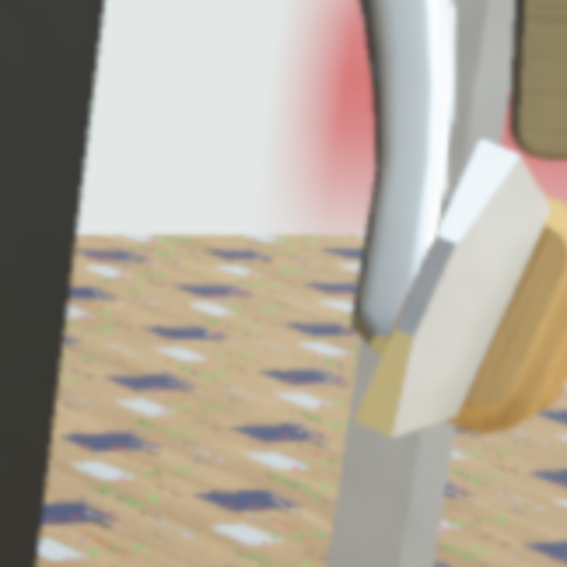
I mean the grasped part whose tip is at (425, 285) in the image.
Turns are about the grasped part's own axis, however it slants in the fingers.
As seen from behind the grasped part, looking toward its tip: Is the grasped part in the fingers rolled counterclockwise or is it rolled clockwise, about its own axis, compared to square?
Counterclockwise
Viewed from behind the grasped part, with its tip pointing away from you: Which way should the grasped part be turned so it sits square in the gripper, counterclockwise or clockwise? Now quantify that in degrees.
Clockwise, 19°
